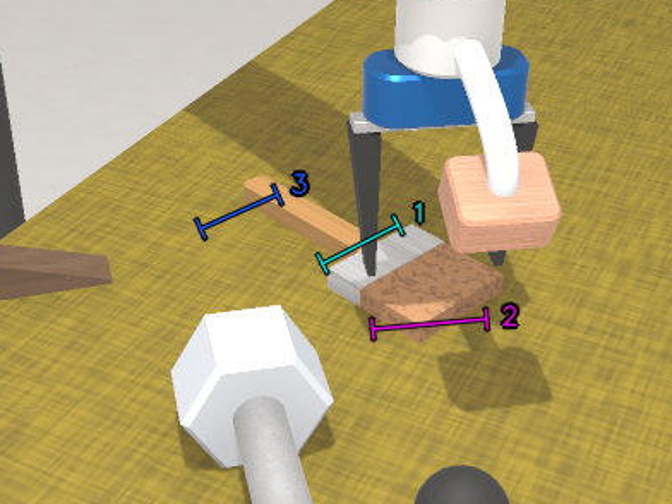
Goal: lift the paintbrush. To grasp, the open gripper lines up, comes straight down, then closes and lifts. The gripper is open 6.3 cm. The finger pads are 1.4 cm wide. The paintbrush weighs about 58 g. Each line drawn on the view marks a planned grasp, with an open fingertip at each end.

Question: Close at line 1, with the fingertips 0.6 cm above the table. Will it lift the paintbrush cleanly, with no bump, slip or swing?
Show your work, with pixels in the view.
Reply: Open fingertips: (322, 263) and (398, 225)
Way in: clear.
The fingers overlap it by 0.6 cm from their tips.
Width at the pads: 1.7 cm
Once gripped, the pads press on it head-on.
Weight: about 58 g
Center of mass: (378, 259), 1.9 cm horizontally from the middle of where it's gripped
The pads can hold that.
Answer: Yes.
